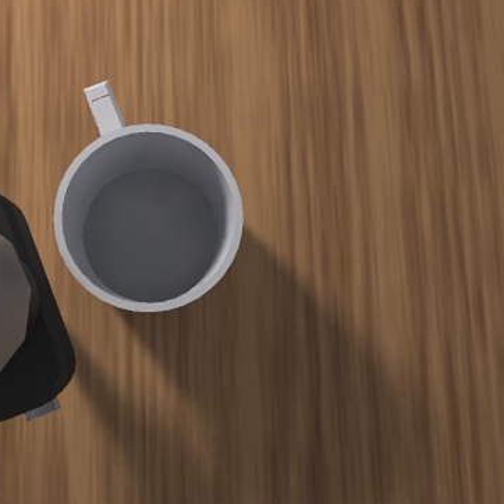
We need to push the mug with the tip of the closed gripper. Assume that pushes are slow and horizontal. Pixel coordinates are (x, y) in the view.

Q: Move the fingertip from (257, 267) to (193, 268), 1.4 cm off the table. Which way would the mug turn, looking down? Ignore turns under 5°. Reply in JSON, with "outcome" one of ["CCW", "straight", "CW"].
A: {"outcome": "CW"}
